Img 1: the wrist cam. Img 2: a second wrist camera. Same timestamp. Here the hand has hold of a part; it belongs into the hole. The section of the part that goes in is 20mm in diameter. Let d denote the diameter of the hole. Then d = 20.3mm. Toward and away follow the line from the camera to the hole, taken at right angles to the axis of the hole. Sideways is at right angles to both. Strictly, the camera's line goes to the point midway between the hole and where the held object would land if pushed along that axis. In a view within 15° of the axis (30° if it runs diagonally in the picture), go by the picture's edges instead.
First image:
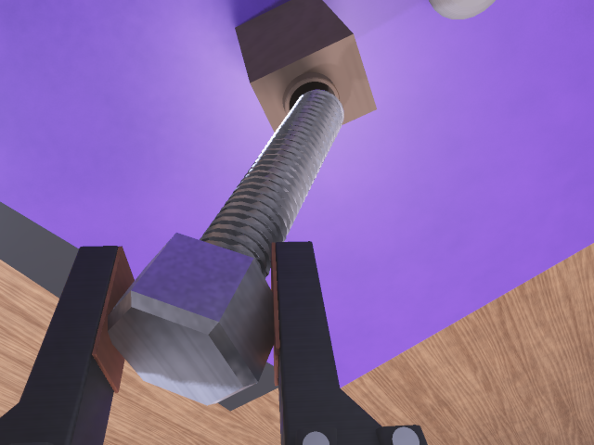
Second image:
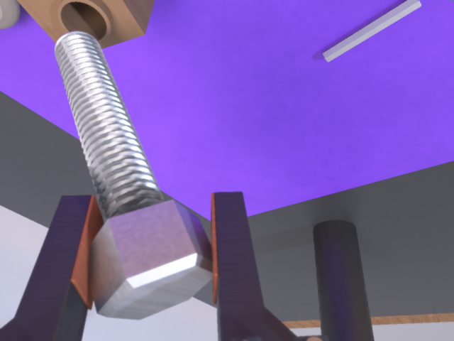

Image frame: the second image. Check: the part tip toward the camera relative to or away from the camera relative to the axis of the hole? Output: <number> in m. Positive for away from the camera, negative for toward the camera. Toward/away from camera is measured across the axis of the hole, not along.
0.0028
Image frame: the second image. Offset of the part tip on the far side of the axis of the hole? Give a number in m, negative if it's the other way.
0.0028
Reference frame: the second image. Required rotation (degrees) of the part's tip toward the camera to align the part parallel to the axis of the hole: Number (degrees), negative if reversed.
17
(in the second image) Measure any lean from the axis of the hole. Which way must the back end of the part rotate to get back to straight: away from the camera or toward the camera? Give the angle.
Away from the camera, 17°
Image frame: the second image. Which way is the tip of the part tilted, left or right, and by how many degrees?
Left, 22 degrees
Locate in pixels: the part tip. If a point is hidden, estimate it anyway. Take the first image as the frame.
[320, 112]
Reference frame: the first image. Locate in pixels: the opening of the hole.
[312, 104]
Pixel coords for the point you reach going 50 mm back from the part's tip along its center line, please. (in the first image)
[278, 182]
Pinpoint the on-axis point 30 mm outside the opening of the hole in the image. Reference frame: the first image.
[329, 138]
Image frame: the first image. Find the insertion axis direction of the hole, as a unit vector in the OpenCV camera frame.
[-0.18, -0.61, 0.78]
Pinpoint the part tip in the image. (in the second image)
[77, 50]
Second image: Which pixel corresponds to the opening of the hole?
[84, 22]
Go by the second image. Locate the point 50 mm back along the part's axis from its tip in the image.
[105, 128]
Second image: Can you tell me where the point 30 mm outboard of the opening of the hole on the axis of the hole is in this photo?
[64, 66]
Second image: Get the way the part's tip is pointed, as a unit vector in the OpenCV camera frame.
[-0.42, -0.75, 0.51]
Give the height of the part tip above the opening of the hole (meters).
0.0149 m
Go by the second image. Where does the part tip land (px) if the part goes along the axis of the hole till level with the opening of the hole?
[86, 29]
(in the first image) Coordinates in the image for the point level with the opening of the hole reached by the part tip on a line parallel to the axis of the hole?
[312, 96]
